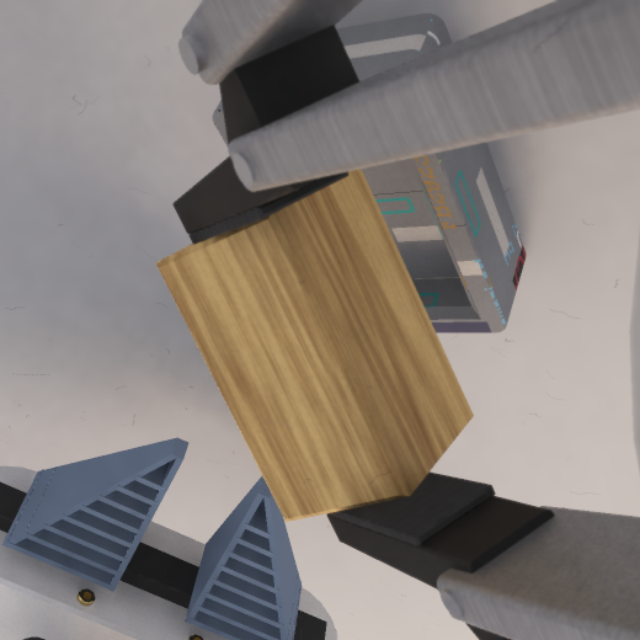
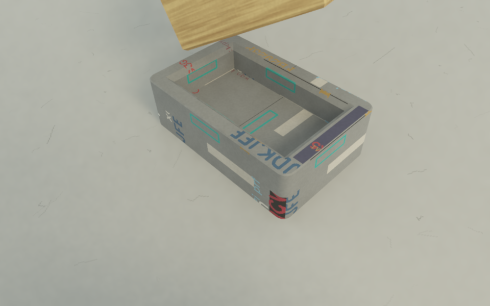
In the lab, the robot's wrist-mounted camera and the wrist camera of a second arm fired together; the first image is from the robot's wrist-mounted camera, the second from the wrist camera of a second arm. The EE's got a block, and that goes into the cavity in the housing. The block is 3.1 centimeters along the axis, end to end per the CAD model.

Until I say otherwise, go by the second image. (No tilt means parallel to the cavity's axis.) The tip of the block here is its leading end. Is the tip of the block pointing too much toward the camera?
Yes
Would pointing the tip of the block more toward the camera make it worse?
Yes
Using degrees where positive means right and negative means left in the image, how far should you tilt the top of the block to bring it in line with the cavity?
20°
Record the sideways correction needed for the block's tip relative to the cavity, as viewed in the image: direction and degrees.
Left, 20°
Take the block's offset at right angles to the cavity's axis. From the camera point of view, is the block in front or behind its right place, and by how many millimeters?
Behind, 5.4 mm
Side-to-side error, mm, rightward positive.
3.9 mm
